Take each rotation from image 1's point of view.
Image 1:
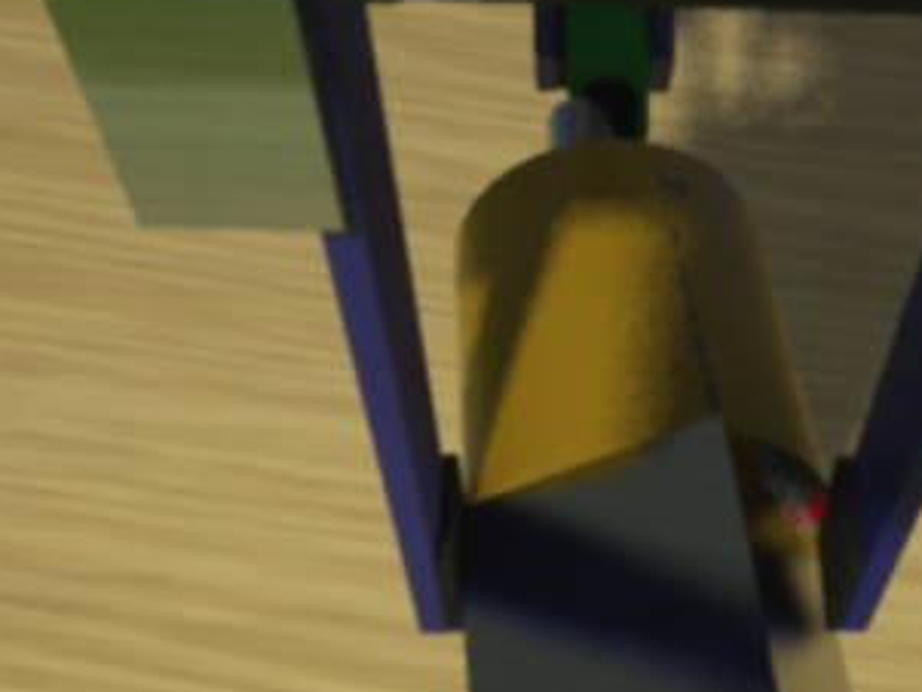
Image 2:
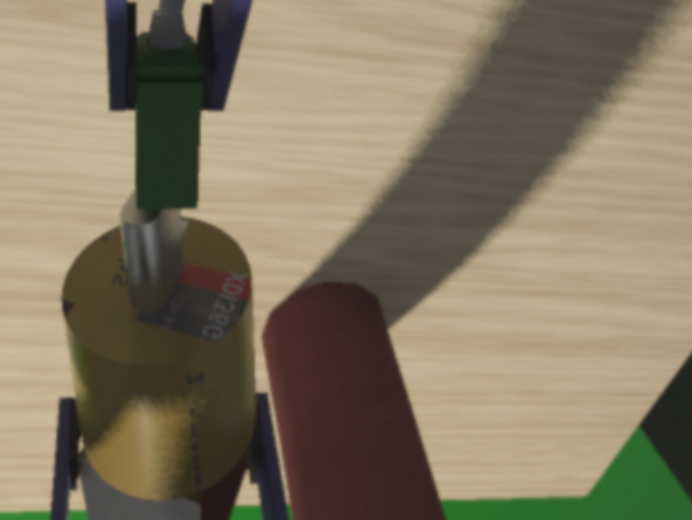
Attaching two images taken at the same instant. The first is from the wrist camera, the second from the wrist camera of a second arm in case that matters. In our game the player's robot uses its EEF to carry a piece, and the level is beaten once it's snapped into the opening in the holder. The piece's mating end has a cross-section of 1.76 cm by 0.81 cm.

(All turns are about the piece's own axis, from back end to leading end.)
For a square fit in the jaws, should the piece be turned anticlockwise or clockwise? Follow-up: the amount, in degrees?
25° clockwise

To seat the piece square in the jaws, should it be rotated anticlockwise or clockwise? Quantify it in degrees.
25° clockwise
